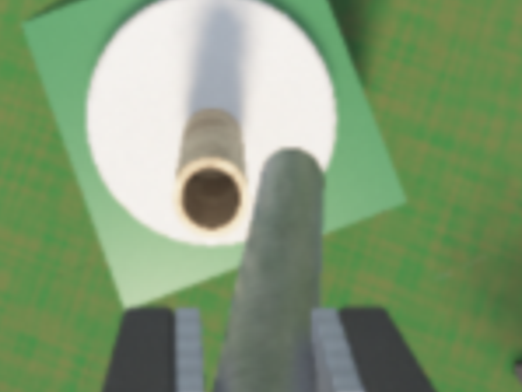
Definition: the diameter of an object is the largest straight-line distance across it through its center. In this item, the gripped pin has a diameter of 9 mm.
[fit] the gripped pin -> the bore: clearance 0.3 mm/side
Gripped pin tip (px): (292, 178)
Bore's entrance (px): (210, 198)
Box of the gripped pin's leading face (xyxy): [259, 146, 325, 211]
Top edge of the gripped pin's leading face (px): (291, 146)
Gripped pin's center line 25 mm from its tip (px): (282, 256)
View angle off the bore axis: 16°
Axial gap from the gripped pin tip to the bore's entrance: 16.6 mm
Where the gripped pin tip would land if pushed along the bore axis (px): (284, 149)
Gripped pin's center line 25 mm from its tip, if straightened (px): (307, 238)
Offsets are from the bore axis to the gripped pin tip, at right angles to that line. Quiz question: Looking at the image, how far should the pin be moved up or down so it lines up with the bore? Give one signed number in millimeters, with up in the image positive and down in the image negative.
-7.5 mm
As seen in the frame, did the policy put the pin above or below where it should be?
Above
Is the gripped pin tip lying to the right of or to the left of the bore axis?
Right
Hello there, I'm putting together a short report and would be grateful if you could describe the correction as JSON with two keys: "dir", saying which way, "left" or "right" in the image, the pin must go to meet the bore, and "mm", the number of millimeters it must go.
{"dir": "left", "mm": 11.4}
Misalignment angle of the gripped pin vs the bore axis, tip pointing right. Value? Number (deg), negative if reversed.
7
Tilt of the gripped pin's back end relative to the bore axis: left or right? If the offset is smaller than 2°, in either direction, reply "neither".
Left
